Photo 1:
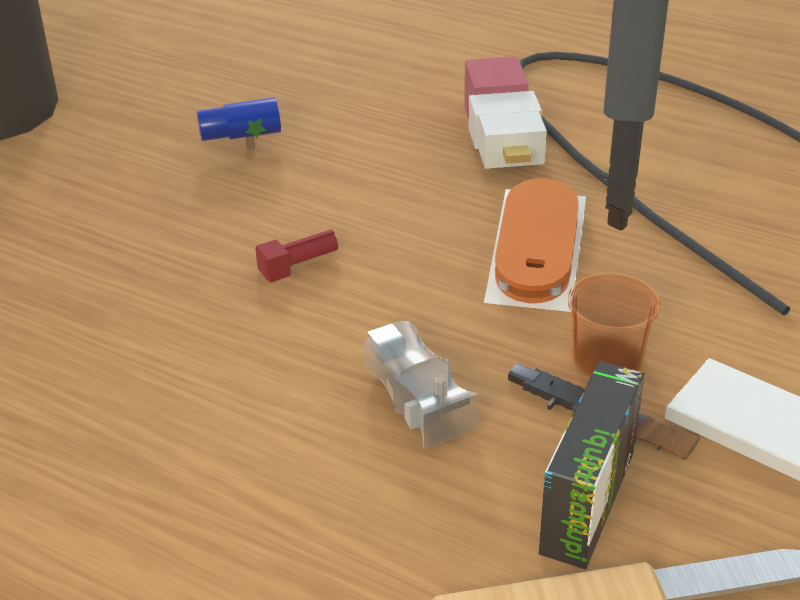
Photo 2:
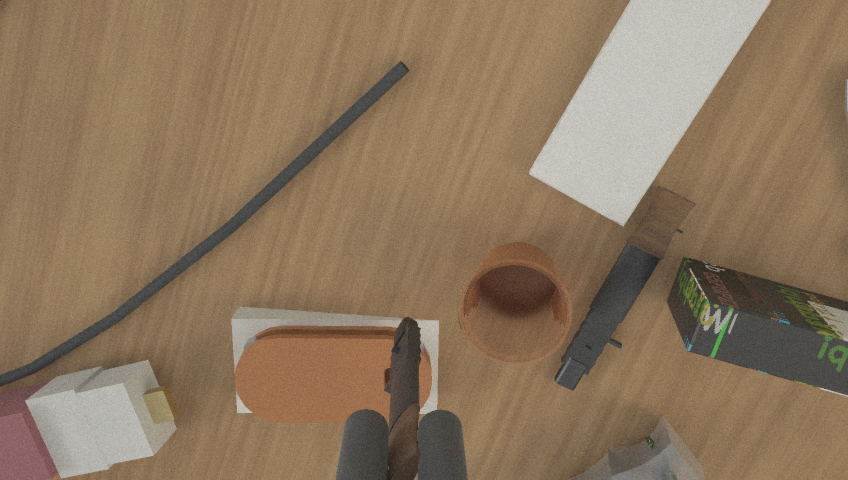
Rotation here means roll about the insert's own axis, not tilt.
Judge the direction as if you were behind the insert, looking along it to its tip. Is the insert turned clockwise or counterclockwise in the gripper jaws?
clockwise
